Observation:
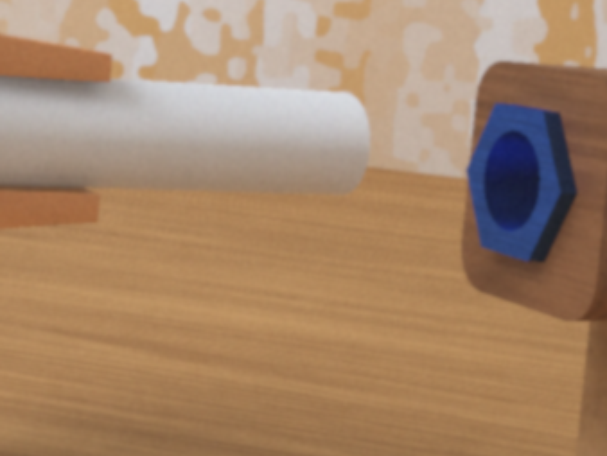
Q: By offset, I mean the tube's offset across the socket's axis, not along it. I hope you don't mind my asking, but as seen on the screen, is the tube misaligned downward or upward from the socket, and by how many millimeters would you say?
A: Upward, 5.8 mm
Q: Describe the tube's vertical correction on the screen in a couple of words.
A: Move it down
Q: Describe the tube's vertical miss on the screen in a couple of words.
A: Too far up
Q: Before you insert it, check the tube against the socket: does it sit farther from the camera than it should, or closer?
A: Farther
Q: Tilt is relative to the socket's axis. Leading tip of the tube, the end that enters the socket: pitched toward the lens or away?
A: Away
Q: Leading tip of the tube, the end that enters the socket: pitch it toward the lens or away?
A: Toward the lens
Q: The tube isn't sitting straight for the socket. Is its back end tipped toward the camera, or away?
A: Toward
